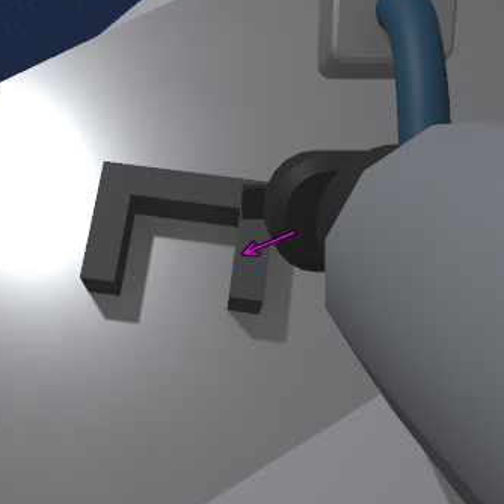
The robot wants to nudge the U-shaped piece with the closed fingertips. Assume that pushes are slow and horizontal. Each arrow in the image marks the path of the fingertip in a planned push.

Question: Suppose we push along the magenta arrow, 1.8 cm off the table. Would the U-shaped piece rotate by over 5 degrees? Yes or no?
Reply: Yes
